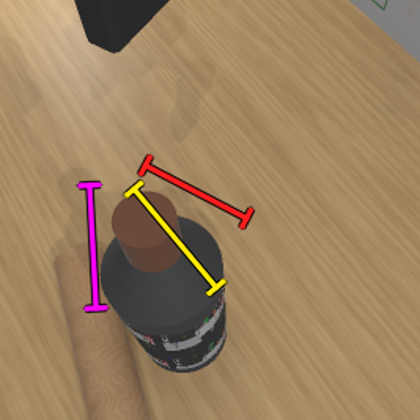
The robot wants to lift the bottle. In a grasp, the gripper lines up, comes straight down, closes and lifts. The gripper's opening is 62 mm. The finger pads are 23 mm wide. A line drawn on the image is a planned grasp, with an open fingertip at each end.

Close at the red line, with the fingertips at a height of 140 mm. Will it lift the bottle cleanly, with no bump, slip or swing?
No.
